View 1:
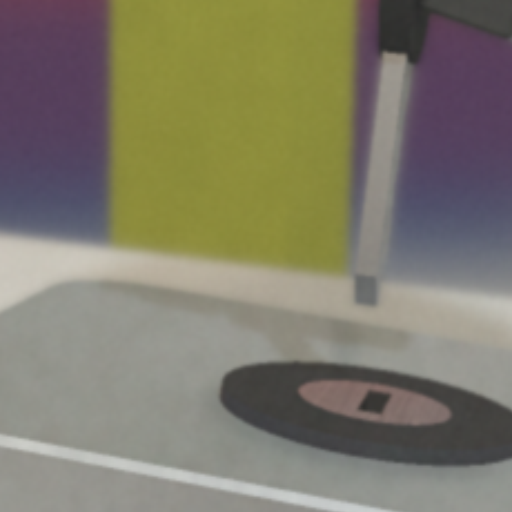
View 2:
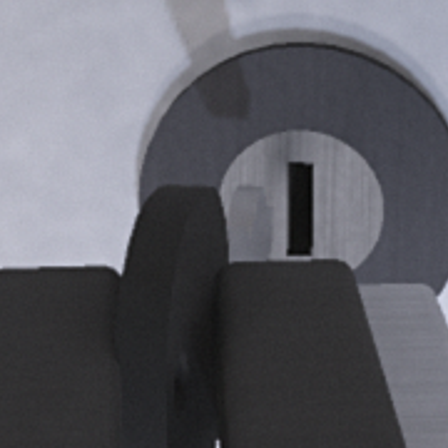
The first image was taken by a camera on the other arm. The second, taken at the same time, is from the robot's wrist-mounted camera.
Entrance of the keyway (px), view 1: (374, 402)
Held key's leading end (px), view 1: (366, 305)
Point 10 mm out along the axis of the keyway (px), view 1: (391, 299)
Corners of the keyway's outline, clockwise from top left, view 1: (368, 390), (392, 394), (381, 415), (356, 410)
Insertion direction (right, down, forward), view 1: [-0.15, 0.97, 0.21]
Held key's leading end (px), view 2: (260, 222)
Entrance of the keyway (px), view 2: (300, 209)
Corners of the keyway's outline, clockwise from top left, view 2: (287, 161), (314, 162), (312, 256), (286, 255)
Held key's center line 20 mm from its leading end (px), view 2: (215, 291)
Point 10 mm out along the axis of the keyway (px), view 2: (288, 251)
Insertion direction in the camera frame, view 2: [0.18, -0.43, 0.89]
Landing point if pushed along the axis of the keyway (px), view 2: (272, 187)
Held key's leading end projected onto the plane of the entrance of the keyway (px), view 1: (352, 393)

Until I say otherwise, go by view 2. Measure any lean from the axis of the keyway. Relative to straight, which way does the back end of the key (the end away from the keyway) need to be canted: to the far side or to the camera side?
Far side

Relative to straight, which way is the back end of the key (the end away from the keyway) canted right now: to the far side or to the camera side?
Camera side

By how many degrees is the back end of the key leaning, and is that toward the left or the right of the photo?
4°, toward the left.

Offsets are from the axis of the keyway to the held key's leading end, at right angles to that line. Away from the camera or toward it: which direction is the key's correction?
Away from the camera.

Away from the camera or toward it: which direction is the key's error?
Toward the camera.

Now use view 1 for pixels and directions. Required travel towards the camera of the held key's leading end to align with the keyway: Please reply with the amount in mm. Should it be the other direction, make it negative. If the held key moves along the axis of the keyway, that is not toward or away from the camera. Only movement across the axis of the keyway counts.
2

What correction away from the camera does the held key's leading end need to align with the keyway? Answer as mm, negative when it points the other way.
-2
